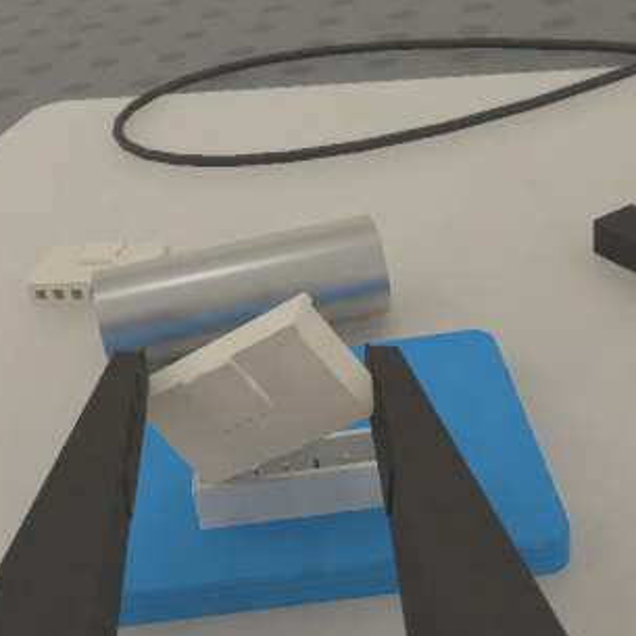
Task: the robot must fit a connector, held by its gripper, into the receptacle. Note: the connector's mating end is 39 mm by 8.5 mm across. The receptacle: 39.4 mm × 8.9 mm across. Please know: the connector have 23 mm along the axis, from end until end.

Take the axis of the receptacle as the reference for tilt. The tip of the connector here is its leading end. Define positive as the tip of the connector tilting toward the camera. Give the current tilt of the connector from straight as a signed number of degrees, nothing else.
9

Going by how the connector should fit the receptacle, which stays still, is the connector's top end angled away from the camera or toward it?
The top end is angled 9 degrees away from the camera.

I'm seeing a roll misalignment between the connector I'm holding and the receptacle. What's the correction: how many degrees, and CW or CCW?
17° CCW

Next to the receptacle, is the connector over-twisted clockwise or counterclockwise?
clockwise

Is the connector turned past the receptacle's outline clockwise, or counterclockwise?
clockwise

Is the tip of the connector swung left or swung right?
It's swung right.

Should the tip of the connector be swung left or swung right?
It should be swung left.

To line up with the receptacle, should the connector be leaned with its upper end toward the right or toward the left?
Its upper end should be leaned toward the right.

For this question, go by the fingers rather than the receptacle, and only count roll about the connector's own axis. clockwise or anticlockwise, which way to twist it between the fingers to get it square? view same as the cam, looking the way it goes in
anticlockwise

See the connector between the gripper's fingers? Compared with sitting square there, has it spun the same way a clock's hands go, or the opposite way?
It has spun the same way as a clock's hands, by 20°.

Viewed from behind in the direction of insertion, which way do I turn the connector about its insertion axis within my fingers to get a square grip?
Anticlockwise

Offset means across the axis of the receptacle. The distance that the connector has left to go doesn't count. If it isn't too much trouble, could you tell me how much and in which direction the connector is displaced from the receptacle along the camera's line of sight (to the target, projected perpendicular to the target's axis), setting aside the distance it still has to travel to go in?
7.3 mm toward the camera
